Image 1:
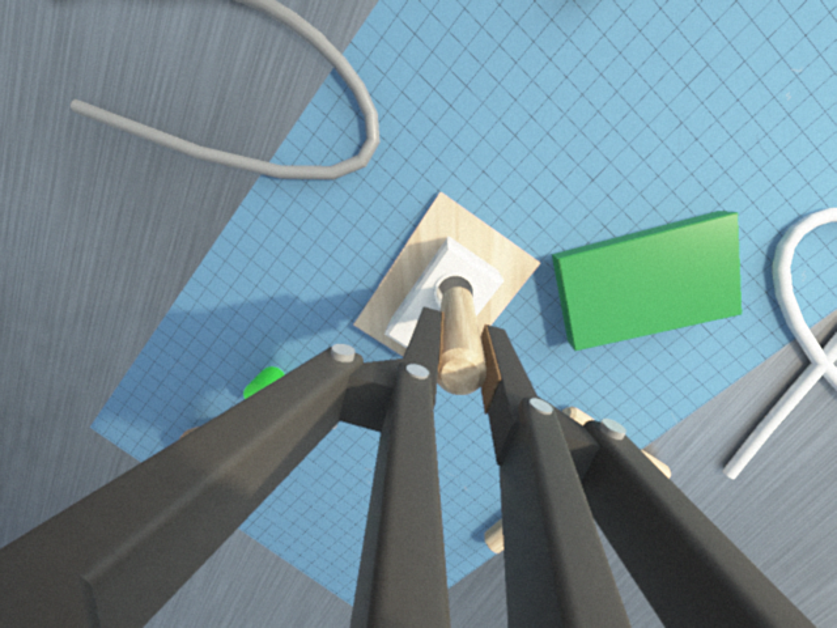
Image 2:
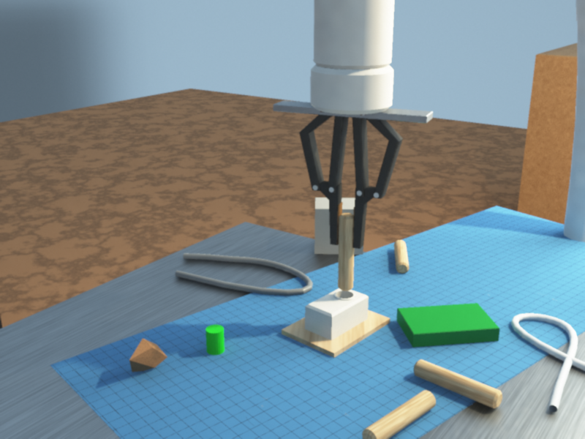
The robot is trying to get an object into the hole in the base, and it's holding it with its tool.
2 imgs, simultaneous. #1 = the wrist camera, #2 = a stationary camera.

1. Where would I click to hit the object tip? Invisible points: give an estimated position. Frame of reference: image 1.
(457, 301)
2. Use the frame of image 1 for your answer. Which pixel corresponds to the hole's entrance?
(455, 293)
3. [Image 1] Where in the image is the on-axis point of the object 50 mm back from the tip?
(459, 344)
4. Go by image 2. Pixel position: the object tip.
(345, 288)
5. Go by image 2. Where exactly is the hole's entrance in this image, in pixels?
(344, 294)
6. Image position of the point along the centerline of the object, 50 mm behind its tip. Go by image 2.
(346, 237)
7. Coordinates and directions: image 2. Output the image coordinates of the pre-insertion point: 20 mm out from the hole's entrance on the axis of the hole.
(345, 274)
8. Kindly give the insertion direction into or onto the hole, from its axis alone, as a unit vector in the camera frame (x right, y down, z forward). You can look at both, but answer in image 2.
[0.00, 0.94, 0.33]
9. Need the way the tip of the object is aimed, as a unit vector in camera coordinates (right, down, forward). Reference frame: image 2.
[0.01, 0.95, 0.33]
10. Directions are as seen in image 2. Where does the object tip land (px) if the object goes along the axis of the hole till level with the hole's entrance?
(345, 295)
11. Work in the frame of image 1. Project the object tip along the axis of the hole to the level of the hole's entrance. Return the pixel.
(456, 297)
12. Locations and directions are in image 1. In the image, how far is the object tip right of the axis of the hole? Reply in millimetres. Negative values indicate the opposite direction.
0.7
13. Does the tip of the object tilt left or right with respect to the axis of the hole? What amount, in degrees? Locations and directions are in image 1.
0°
